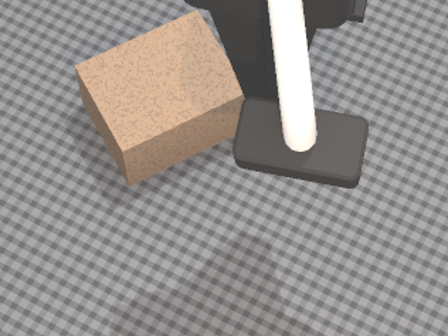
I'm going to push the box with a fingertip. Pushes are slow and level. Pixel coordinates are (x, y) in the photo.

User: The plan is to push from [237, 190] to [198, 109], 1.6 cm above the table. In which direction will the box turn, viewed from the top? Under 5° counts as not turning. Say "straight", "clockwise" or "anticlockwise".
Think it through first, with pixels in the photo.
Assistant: In the photo, it goes mostly up.
The center of mass is at [163, 97]. Projected to the push's height, it's at [164, 102].
The push's line passes right of the center of mass.
Pushing up, right of the center of mass, turns it counterclockwise.
Answer: anticlockwise
